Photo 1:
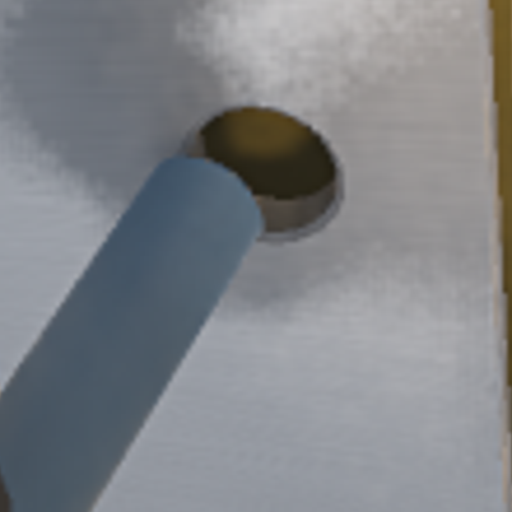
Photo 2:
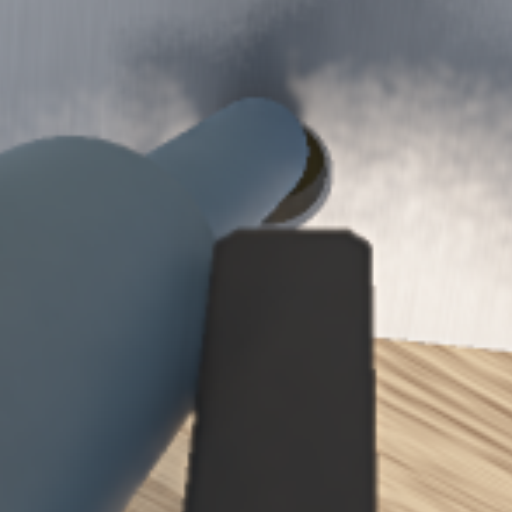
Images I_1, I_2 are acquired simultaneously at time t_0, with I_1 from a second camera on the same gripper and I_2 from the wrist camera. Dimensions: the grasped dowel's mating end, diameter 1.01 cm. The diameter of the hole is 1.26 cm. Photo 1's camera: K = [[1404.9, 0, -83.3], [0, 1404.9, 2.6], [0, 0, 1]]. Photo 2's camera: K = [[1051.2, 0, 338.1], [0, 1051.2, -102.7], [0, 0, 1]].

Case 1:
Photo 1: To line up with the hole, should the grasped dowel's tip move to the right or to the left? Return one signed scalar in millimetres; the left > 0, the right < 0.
-3.1

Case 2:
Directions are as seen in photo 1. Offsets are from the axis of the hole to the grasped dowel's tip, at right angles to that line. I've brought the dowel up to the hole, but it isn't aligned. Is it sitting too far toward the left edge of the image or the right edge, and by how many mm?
The left edge, 3.1 mm

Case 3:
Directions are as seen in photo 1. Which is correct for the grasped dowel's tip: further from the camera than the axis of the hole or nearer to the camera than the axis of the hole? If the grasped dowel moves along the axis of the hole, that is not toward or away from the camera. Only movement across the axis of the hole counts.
further

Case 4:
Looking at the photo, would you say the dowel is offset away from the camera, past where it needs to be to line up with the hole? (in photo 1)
Yes

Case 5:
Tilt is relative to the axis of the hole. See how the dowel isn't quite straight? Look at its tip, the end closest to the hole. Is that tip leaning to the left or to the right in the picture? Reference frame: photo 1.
Right

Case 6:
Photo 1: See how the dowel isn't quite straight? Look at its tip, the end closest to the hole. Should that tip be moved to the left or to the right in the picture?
Left

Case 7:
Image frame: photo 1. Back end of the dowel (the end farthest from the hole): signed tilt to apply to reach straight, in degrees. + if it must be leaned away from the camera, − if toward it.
-17°

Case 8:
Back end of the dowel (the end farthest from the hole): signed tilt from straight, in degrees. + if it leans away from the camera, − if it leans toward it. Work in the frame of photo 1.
17°
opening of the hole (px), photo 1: (259, 175)
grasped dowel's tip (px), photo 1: (214, 189)
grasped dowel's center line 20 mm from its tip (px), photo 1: (98, 368)
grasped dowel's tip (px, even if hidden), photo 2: (260, 146)
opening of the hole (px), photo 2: (264, 173)
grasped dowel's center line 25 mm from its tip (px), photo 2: (178, 212)
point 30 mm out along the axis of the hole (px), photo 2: (233, 381)
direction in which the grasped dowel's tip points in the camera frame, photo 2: [0.18, 0.03, 0.98]
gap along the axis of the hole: 1.3 mm
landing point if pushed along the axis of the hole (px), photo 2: (261, 140)
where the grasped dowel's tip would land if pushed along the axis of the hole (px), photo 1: (217, 180)

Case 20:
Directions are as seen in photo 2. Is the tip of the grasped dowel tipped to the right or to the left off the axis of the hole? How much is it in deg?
12° right
